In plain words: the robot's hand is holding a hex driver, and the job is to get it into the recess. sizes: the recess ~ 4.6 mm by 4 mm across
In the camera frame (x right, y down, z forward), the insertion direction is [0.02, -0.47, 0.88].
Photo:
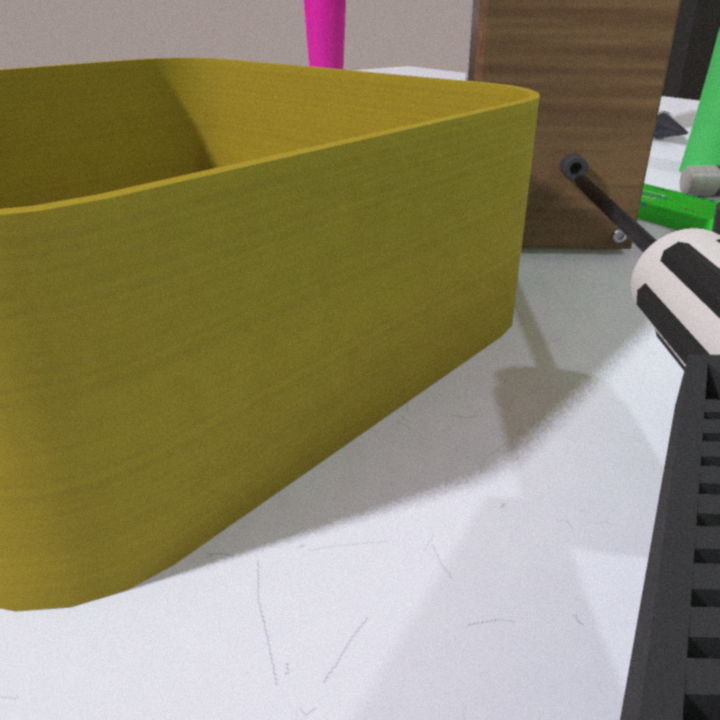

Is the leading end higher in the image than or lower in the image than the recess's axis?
Lower
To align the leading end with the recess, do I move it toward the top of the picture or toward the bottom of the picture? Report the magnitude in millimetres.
Up, 1.8 mm
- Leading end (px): [580, 180]
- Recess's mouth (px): [576, 168]
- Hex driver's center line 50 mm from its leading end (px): [631, 228]
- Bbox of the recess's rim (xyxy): [569, 162, 583, 175]
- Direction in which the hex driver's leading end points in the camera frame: [0.02, -0.47, 0.88]
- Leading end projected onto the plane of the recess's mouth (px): [574, 174]
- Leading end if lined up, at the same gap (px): [581, 174]
